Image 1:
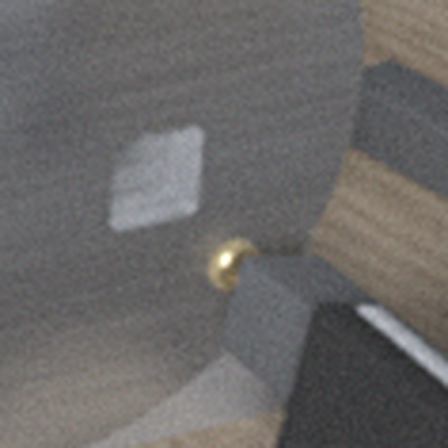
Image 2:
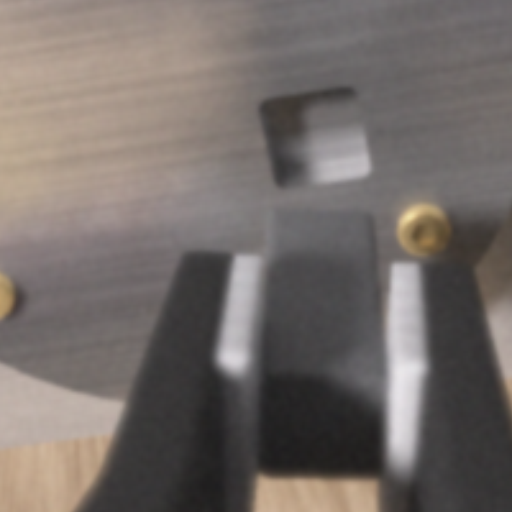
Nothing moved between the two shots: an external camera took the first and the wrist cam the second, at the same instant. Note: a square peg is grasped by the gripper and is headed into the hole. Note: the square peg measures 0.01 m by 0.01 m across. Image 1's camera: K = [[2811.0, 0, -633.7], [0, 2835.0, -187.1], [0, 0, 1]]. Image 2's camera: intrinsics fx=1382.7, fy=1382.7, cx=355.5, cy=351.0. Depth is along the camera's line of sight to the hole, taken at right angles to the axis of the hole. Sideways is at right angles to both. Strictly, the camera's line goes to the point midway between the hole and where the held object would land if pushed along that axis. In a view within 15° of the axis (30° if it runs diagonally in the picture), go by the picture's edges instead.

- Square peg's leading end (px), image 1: (272, 301)
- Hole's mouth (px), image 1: (156, 179)
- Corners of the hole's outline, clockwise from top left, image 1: (115, 143), (203, 124), (197, 213), (110, 233)
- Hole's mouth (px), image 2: (315, 138)
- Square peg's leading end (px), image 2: (319, 257)
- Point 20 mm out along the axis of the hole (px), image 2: (311, 225)
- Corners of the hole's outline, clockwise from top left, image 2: (256, 100), (356, 84), (371, 176), (275, 190)
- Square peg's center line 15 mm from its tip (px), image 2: (320, 341)
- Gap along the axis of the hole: 20.7 mm
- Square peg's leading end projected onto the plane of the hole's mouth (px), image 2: (321, 164)
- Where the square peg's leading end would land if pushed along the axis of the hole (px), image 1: (156, 204)

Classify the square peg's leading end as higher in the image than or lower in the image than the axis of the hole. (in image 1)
Lower

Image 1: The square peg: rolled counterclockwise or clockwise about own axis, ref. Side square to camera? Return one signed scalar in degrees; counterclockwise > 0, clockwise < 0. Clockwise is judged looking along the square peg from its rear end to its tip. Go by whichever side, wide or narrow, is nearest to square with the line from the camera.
32

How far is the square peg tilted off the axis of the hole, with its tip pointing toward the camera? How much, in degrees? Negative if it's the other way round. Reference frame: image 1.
1

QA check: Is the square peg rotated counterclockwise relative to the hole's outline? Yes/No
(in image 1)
No

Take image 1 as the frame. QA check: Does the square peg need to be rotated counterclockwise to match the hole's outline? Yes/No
Yes

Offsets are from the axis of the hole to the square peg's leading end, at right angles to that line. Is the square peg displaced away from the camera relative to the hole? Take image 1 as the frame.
Yes

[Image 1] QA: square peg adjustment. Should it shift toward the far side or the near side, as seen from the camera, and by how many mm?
Near side, 2.3 mm
